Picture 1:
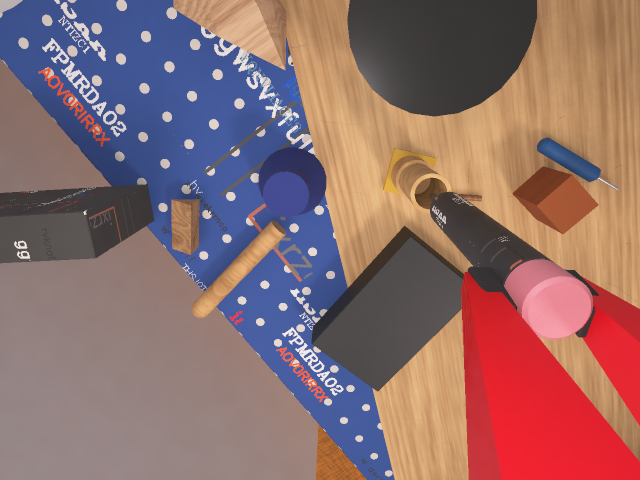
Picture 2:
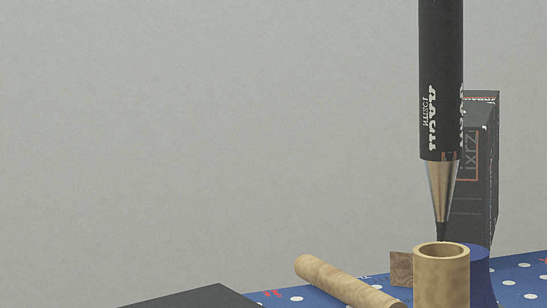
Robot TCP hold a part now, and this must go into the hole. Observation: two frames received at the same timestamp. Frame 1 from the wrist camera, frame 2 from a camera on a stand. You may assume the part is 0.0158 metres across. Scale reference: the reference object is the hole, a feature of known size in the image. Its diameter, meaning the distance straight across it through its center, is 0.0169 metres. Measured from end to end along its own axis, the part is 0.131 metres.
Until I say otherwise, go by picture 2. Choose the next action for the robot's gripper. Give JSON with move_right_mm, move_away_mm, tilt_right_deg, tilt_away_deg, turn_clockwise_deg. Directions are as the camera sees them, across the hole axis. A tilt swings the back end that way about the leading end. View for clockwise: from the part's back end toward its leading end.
{"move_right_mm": -0.1, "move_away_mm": -0.2, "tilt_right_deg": 0, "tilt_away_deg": 0, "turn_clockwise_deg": 0}
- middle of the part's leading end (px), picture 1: x=432, y=194
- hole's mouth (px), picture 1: x=430, y=193
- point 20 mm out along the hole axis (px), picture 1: x=439, y=201
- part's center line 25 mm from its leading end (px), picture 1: x=443, y=205
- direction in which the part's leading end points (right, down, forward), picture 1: [0.03, -0.30, 0.95]
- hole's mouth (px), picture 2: x=441, y=250
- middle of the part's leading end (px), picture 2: x=441, y=241
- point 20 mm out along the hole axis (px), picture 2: x=441, y=198
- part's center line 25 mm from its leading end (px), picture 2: x=441, y=175
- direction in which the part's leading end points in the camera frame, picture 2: [0.04, 0.97, 0.22]
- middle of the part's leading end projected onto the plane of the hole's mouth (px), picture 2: x=441, y=249
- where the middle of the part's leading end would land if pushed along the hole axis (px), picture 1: x=430, y=193
